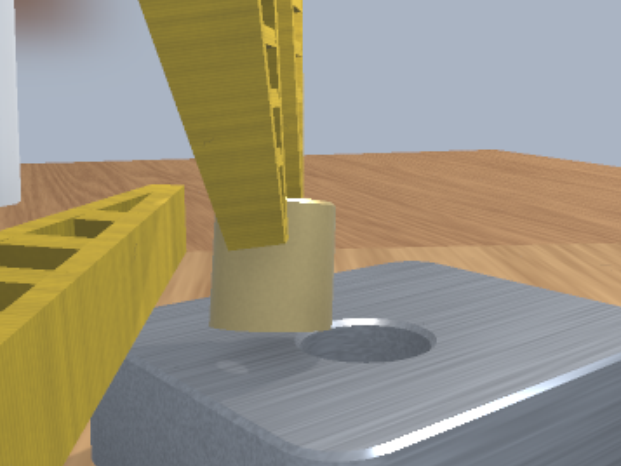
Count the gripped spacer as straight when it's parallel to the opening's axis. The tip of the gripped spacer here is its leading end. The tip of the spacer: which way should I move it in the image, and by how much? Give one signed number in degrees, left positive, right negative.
-2°

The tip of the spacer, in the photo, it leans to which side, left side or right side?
left

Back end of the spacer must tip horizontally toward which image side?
Left

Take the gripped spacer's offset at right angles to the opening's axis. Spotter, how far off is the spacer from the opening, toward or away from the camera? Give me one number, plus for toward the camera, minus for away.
+8 mm

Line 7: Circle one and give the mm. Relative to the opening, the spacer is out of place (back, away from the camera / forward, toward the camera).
Forward, toward the camera, 8 mm

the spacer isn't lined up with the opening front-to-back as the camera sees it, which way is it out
forward, toward the camera

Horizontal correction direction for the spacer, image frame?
right

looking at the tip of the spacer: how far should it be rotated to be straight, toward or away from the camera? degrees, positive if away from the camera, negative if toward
+12°

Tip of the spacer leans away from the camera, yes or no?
No

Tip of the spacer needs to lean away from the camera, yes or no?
Yes
